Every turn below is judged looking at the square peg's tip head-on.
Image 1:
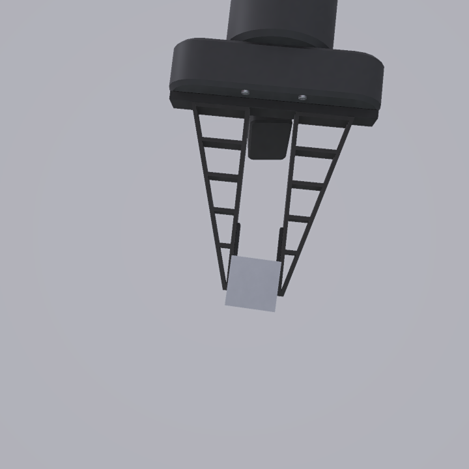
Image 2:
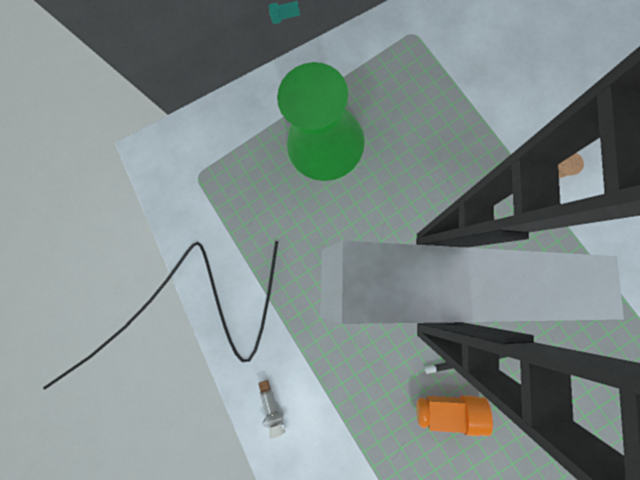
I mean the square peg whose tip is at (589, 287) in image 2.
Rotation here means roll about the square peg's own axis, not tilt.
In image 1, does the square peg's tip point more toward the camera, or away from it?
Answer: toward

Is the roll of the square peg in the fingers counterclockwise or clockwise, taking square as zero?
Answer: clockwise
